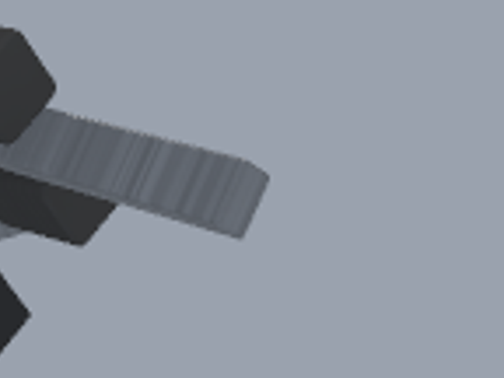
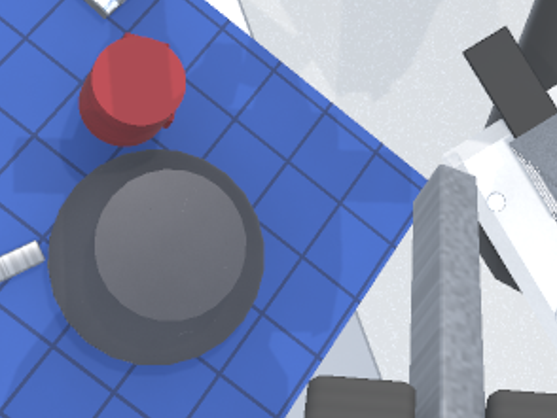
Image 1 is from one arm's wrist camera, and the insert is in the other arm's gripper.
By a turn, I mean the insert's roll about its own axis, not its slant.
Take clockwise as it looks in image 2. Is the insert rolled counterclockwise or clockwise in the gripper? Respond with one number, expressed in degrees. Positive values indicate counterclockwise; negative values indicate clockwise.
-20.5

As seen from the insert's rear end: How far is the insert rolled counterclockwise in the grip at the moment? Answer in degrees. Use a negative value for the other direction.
-20.5
